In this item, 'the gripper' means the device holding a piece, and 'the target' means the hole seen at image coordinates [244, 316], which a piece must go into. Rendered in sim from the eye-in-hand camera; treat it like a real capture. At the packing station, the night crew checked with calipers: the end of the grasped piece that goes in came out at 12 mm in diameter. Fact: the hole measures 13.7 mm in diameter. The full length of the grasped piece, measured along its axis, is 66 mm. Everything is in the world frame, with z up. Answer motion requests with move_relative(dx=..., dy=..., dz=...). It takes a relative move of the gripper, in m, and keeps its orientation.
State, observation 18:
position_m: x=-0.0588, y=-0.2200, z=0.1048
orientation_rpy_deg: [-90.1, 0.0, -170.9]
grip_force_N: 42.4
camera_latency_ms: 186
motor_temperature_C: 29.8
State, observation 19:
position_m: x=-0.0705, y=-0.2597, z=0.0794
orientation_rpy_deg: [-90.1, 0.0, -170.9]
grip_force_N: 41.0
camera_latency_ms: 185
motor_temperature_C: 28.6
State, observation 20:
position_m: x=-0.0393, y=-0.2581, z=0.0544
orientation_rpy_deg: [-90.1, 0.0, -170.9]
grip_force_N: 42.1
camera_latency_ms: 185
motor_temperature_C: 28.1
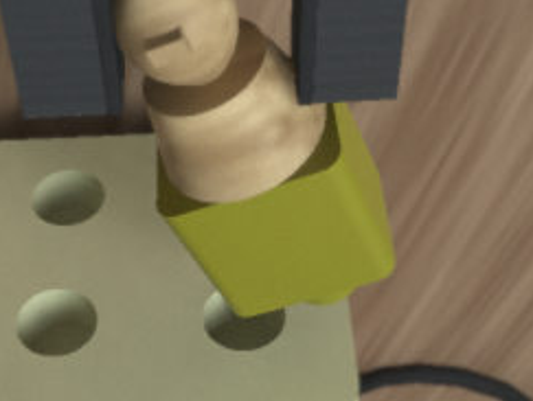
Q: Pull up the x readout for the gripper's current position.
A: -0.0393 m
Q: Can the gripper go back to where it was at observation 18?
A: move_relative(dx=-0.0195, dy=0.0381, dz=0.0504)
